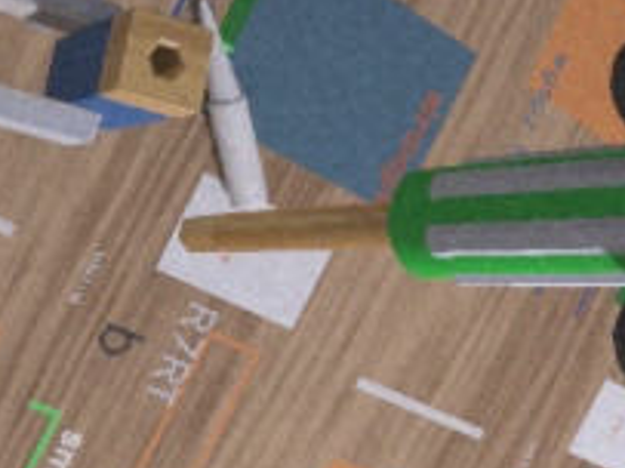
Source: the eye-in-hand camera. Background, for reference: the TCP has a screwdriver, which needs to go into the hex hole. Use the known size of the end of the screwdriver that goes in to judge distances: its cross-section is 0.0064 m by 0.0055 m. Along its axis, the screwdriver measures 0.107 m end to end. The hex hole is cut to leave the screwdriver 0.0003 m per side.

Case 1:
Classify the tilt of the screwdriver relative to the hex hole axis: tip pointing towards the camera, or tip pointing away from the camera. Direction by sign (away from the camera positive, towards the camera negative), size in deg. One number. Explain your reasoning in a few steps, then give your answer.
Tip at [191, 234]
50 mm back along its center line: [407, 224]
If it were straight, that would be at [367, 236]
The difference has a component of 43.8 px away from the camera
At about 6.17 px/mm, that's 43.8 / 6.17 = 7.1 mm
Its back end leans asin(7.1 / 50) = 8° that way, so its tip points towards the camera
Final answer: -8
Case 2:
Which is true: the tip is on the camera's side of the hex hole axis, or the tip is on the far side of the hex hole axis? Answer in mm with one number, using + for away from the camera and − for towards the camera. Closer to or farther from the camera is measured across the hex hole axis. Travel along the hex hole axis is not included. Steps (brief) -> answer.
Tip at [191, 234], hex hole at [166, 59]
Gap along the axis ≈ 19.0 mm
Pushed straight in, it lands at [144, 233]
Its miss has a component of 47.8 px towards the camera
Scale that way ≈ 4.93 px/mm
Offset = 47.8 / 4.93 = 9.7 mm
Final answer: -9.7
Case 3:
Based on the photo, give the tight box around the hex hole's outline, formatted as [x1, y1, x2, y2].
[150, 42, 182, 77]
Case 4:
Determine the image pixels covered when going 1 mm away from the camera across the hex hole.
4.8
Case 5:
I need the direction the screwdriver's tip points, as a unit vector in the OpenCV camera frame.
[-0.55, 0.03, 0.84]
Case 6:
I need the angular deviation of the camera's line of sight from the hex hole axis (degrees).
27
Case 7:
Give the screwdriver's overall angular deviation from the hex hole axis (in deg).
8
